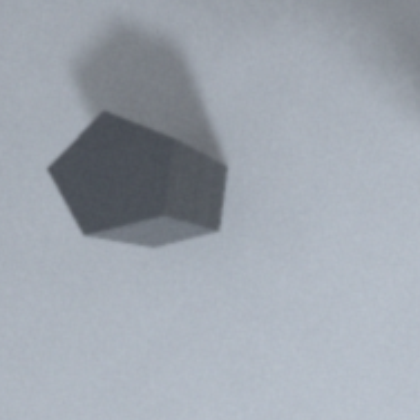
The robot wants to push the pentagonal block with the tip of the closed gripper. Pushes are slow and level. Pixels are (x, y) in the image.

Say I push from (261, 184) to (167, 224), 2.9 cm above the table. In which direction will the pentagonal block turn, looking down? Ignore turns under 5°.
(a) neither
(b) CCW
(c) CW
c

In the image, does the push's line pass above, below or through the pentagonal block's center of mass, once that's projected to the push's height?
Below it

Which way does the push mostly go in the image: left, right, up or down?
left
